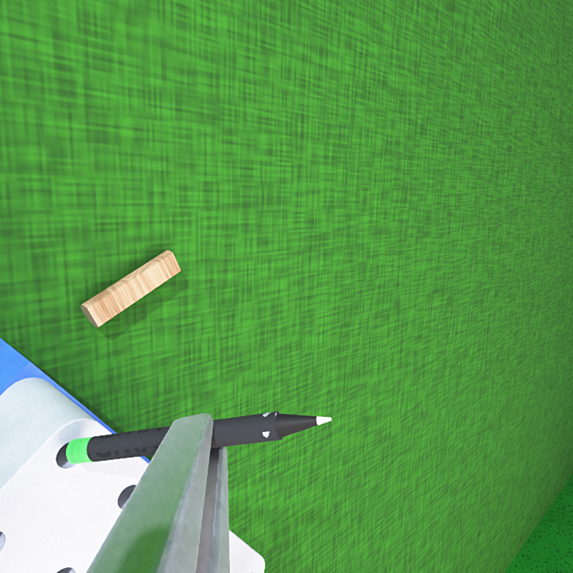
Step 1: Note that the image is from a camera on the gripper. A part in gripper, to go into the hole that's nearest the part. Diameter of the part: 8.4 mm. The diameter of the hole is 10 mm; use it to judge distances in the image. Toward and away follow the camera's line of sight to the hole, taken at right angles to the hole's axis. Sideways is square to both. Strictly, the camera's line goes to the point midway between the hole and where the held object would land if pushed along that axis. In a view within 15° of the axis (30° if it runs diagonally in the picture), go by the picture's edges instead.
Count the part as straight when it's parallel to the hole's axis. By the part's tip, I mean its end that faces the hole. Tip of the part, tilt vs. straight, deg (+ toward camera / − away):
2°
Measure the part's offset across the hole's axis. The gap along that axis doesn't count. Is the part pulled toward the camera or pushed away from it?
pulled
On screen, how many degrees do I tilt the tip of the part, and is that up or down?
35°, up
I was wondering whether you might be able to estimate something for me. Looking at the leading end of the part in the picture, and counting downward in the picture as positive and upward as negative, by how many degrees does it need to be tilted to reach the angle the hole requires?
-35°
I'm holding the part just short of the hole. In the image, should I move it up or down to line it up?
down
